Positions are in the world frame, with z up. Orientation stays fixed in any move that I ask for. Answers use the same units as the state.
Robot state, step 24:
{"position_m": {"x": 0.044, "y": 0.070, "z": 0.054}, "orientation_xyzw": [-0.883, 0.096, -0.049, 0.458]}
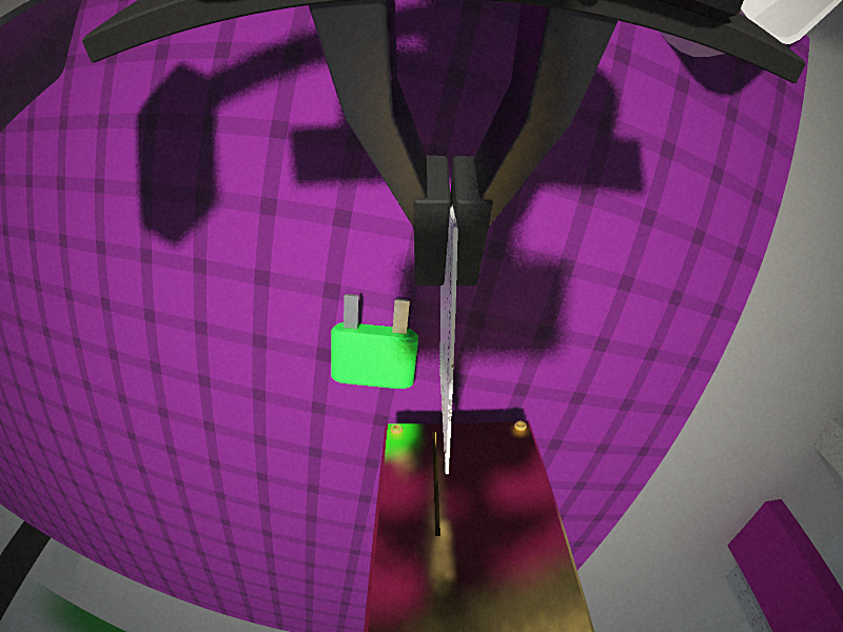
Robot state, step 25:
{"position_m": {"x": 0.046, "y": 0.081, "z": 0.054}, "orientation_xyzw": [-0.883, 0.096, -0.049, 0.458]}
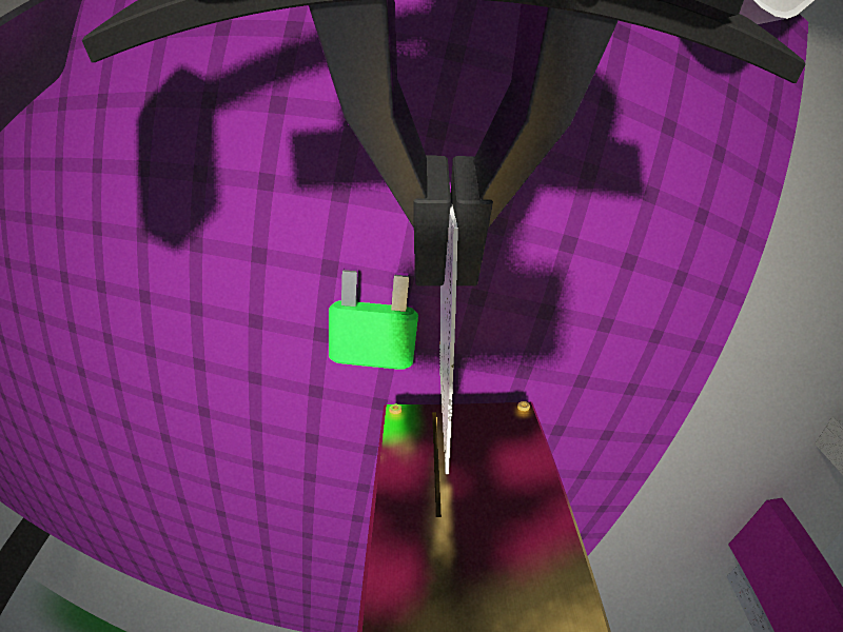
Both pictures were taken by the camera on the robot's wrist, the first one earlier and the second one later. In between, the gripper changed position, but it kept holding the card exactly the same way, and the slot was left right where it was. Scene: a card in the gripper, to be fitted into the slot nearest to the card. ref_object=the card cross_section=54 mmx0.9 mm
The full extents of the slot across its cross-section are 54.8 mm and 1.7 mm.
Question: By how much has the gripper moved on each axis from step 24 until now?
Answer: {"x": 0.002, "y": 0.011, "z": 0.000}
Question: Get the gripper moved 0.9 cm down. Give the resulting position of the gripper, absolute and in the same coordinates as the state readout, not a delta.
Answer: {"x": 0.046, "y": 0.081, "z": 0.045}
